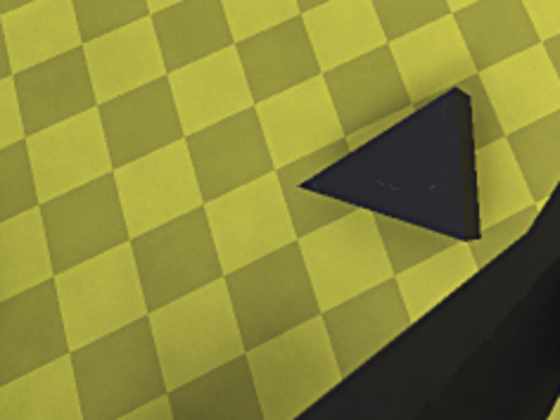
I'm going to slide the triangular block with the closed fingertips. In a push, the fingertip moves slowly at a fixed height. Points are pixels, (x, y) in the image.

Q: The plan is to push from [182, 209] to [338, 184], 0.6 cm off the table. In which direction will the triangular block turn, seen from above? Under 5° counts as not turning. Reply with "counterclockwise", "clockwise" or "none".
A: none
